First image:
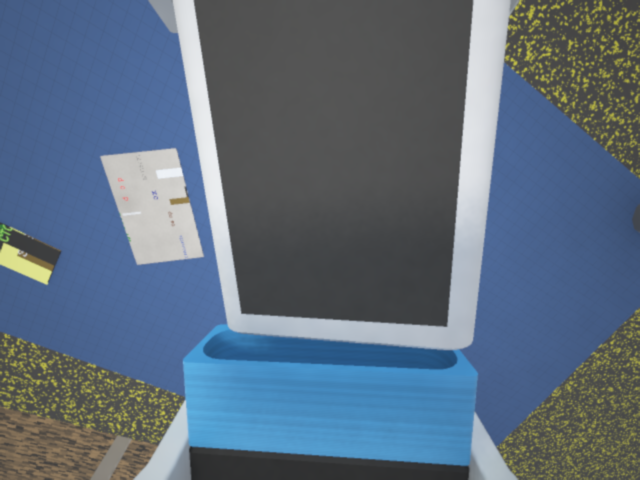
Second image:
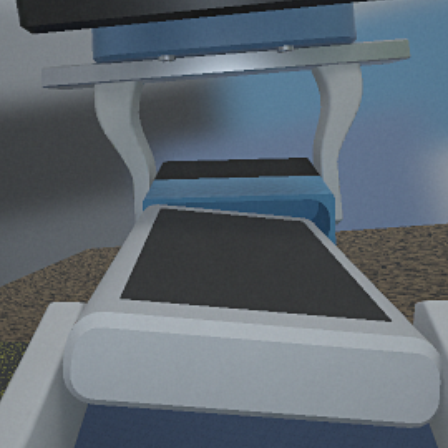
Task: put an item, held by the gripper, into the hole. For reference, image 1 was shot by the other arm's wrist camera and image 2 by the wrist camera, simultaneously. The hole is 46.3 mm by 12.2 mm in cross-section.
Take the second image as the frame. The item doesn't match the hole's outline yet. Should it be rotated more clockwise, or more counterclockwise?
It should be rotated more counterclockwise.

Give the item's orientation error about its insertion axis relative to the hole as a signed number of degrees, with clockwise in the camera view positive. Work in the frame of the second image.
8°

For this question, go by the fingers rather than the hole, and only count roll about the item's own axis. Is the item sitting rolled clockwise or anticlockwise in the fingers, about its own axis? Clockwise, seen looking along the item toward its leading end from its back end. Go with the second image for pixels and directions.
Clockwise

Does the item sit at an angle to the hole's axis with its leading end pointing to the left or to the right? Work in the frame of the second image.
Left

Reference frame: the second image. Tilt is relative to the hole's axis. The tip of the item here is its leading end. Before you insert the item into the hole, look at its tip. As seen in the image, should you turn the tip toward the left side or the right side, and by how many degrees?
The right side, 3 degrees

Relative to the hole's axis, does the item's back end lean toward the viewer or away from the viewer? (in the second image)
Toward

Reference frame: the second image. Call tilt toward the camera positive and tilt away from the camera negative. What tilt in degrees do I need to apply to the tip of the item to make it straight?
+9°
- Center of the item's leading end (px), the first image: (341, 329)
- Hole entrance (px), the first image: (326, 345)
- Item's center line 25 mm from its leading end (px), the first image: (335, 194)
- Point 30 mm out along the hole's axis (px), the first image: (328, 184)
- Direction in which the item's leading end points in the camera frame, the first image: [0.06, 0.96, 0.28]
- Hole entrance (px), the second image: (239, 225)
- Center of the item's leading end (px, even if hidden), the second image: (229, 230)
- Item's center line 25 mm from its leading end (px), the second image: (235, 263)
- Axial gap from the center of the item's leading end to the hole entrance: 4 mm
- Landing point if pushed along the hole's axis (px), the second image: (228, 224)
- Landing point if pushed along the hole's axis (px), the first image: (341, 346)

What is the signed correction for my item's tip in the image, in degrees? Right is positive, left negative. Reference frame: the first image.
-3°

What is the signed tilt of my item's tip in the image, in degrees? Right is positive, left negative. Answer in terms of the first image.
3°
